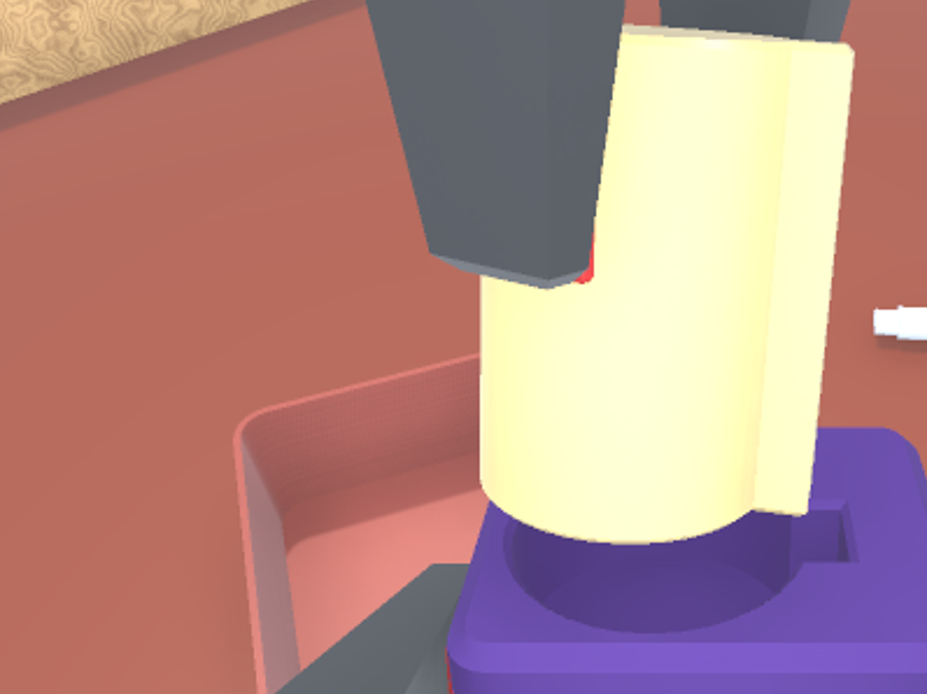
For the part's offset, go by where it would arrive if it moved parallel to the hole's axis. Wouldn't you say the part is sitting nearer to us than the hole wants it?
Yes
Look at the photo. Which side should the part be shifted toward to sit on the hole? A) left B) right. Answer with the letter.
B
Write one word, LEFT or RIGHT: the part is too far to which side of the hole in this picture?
LEFT
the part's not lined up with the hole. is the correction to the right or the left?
to the right
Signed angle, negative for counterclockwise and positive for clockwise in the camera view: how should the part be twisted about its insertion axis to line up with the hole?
-9°
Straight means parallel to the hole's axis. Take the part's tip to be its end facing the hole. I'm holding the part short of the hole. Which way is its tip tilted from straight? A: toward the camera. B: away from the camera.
A
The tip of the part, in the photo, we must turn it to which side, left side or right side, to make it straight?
right
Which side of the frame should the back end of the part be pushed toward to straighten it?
Left
